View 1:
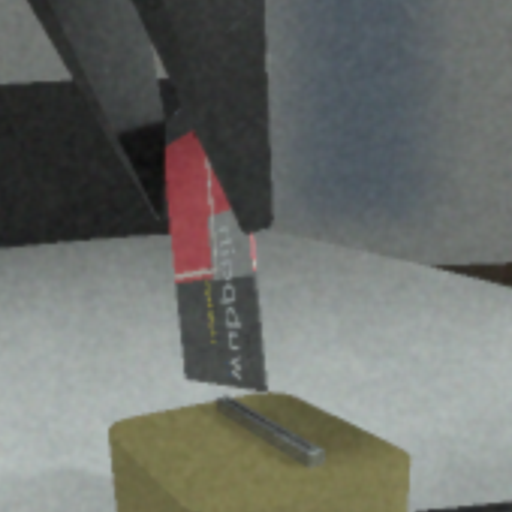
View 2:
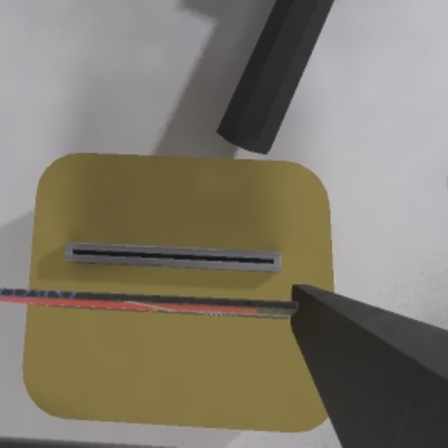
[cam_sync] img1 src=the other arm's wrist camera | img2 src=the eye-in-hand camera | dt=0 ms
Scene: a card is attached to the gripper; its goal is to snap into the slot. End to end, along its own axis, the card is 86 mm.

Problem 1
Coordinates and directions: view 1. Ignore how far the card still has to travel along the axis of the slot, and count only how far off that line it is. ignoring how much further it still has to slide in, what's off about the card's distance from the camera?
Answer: it's too close
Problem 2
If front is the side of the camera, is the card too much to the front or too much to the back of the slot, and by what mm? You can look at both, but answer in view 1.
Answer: Too much to the front, 6.3 mm.
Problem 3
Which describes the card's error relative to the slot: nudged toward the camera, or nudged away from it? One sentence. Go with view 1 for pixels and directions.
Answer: It's nudged toward the camera.
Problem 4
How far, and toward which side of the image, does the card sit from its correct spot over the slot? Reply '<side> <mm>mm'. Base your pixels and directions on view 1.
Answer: left 12.6mm
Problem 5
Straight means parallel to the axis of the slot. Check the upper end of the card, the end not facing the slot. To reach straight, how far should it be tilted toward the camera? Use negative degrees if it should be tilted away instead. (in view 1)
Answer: 10°
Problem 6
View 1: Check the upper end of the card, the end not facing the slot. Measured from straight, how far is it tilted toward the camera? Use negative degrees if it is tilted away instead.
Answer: -10°
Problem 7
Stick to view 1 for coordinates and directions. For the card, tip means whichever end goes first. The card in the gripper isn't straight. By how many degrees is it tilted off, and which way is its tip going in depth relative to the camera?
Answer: 10°, tip toward the camera
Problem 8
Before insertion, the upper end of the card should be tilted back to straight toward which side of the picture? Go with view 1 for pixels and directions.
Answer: Right
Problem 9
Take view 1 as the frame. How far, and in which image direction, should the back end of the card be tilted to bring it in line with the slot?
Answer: 4° to the right
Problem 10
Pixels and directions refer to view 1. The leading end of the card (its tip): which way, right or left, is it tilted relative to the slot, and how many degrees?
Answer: Right, 4°
